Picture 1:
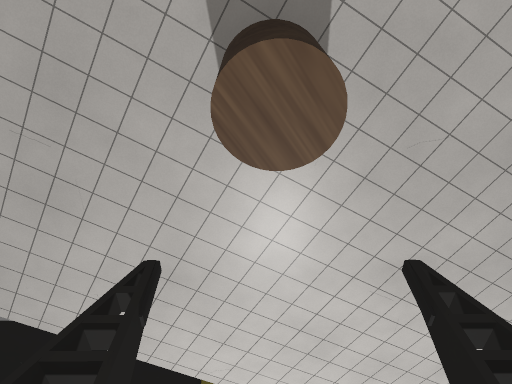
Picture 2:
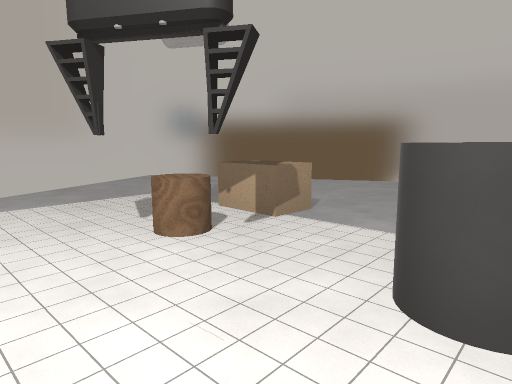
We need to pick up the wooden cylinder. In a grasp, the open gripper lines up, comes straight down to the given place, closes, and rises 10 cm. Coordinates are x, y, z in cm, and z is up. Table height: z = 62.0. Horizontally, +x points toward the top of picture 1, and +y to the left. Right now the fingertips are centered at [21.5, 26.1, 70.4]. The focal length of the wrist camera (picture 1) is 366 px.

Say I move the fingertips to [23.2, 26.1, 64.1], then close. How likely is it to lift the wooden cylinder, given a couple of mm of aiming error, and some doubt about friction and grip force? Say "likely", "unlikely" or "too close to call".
unlikely

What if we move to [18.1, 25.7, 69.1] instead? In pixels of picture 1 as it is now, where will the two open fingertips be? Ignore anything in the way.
[185, 302] and [383, 301]

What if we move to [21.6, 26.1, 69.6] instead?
[165, 248] and [395, 248]
